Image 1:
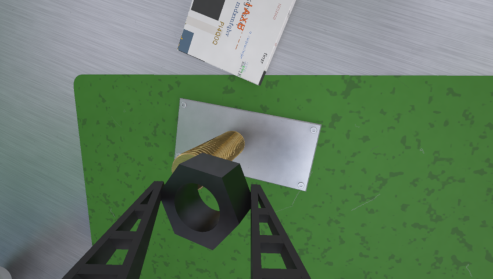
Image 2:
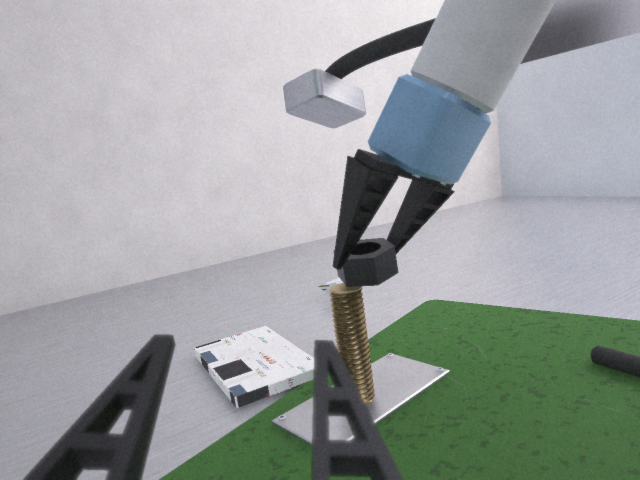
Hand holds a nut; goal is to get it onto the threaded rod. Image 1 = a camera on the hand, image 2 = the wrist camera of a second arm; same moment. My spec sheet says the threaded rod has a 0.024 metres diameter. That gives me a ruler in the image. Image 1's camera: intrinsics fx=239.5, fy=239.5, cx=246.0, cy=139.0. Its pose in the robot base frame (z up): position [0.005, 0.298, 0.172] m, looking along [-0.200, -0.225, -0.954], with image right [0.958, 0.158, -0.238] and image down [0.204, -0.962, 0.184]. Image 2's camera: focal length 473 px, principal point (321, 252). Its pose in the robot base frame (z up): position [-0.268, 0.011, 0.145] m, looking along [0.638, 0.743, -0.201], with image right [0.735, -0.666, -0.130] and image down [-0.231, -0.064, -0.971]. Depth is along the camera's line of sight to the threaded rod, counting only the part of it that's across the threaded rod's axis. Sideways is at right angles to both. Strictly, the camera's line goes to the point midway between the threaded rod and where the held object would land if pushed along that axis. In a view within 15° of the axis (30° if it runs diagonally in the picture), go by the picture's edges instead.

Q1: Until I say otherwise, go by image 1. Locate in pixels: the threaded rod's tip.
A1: (189, 172)
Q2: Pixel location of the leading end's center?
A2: (217, 190)
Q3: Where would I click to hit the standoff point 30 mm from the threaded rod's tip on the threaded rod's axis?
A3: (158, 193)
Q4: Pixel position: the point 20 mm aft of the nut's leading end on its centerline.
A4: (196, 207)
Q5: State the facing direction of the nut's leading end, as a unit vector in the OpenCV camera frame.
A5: [0.37, -0.22, 0.90]
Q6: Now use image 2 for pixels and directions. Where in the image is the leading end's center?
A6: (367, 274)
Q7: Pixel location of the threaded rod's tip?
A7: (345, 286)
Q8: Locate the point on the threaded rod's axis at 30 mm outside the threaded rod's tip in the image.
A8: (340, 244)
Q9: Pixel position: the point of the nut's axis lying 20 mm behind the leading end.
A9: (363, 248)
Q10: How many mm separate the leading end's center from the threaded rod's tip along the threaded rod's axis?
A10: 3.9 mm
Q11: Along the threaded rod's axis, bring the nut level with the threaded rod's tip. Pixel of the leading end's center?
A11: (368, 280)
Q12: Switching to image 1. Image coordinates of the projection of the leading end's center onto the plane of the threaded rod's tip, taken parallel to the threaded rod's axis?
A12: (219, 187)
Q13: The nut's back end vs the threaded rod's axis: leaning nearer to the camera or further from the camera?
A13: further
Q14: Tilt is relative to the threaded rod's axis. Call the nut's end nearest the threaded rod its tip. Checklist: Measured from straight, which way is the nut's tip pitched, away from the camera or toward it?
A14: The tip is pitched 8° toward the camera.
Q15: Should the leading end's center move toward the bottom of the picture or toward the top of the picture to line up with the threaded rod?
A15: up
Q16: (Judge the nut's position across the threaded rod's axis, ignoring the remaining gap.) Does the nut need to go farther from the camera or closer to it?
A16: Farther from the camera, by 8.7 mm.
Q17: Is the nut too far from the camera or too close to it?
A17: Too close to the camera, by 8.7 mm.
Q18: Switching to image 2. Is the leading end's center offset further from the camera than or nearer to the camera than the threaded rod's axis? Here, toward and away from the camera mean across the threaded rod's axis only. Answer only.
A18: further
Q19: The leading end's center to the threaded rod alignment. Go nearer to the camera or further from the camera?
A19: nearer
